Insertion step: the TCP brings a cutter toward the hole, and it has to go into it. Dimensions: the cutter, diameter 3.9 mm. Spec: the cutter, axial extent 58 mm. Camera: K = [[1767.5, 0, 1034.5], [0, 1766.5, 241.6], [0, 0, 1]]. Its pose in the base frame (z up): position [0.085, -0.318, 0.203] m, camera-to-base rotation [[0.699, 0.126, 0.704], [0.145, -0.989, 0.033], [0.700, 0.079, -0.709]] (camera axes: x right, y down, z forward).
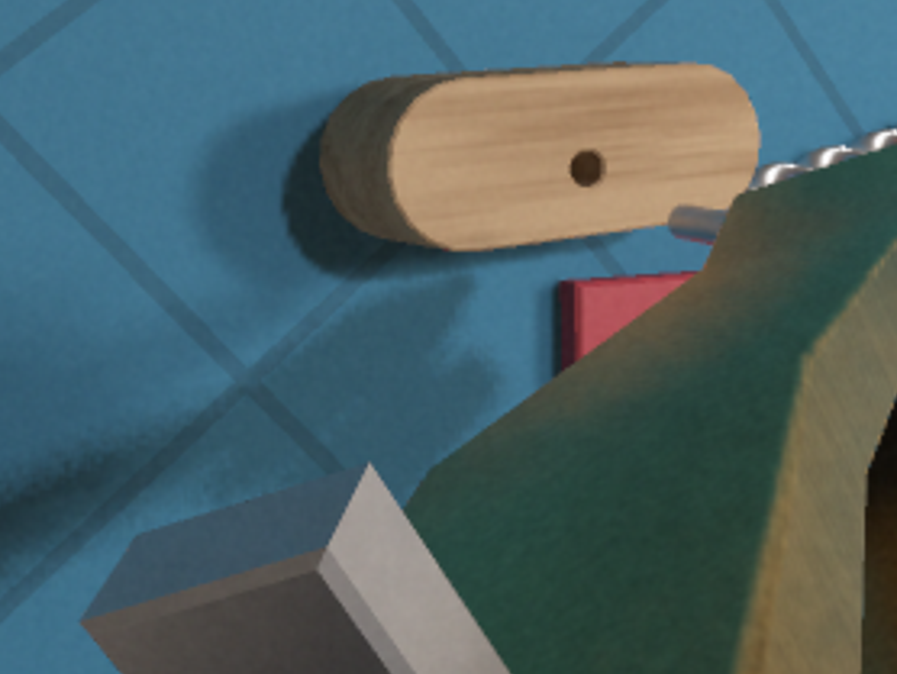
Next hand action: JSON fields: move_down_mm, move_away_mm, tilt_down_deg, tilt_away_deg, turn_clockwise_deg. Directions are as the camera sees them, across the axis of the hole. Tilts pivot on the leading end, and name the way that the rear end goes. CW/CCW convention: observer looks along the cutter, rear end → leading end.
{"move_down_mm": -4.7, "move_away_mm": -1.8, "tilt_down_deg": -2, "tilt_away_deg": -2, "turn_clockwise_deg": 0}
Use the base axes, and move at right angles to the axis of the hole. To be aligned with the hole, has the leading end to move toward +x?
No
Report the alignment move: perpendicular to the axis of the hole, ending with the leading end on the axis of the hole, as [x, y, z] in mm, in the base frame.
[-2.0, 4.7, 0.0]
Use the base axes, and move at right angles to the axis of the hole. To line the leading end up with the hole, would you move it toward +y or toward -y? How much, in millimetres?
4.7 mm +y
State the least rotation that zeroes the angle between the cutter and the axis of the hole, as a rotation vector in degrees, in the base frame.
[-2, -2, 0]
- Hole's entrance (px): (587, 168)
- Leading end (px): (681, 221)
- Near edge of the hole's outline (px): (571, 167)
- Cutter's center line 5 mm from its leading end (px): (707, 225)
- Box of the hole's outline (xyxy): [571, 150, 603, 186]
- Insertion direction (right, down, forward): [-0.70, -0.08, 0.71]
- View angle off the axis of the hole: 30°
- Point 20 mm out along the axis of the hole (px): (682, 178)
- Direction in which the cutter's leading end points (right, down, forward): [-0.72, -0.11, 0.69]
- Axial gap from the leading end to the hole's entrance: 17.9 mm
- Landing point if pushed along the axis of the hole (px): (596, 210)
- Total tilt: 2°
